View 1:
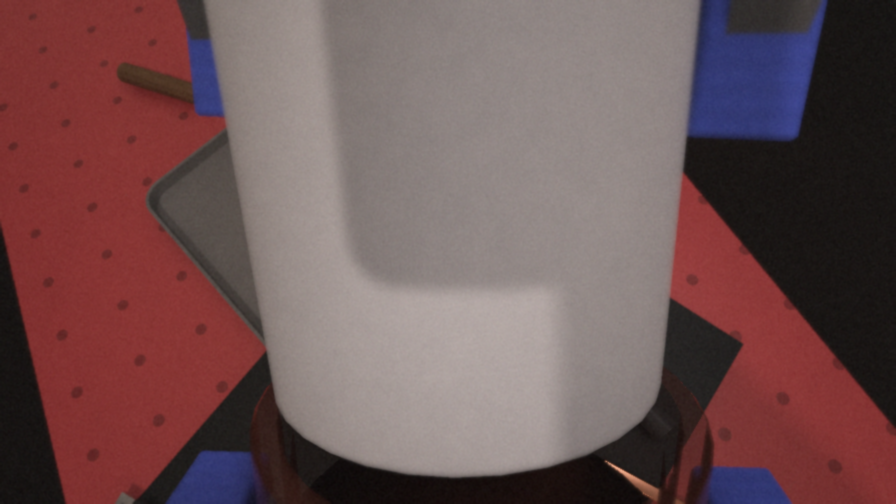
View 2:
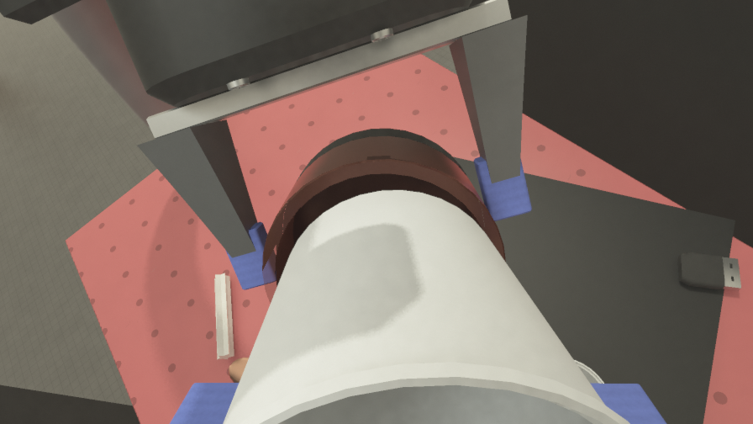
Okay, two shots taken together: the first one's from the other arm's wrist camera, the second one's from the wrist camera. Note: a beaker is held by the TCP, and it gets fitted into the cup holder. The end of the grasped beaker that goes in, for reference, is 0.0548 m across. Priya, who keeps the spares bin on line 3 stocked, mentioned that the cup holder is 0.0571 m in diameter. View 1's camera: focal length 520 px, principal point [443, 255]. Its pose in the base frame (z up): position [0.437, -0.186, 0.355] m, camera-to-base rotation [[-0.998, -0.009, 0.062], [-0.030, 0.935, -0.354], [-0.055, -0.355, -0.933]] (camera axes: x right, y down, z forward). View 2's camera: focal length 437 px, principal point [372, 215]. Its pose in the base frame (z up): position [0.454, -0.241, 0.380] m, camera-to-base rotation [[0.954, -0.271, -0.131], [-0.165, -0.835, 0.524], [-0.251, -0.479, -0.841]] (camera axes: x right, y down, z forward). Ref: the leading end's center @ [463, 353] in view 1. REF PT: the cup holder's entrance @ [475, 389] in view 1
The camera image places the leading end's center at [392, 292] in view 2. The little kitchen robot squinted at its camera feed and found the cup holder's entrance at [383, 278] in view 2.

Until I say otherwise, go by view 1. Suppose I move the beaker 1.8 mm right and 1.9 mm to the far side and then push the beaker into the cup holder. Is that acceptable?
No. That move goes the wrong way. Tilt the beaker's tail end 2.1° right, pivoting on its leading end. Move the beaker 1.8 mm right and 1.9 mm to the near side. Then slide it straight in.
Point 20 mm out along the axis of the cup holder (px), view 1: [476, 262]
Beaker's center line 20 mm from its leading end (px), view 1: [458, 223]
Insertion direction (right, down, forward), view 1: [0.01, 0.96, 0.28]
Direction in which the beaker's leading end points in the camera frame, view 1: [0.05, 0.96, 0.27]
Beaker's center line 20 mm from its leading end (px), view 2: [398, 344]
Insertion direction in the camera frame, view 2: [0.02, -0.38, 0.93]
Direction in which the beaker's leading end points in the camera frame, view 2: [-0.02, -0.38, 0.93]
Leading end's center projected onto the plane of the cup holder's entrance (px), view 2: [392, 282]
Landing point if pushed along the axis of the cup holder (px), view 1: [463, 383]
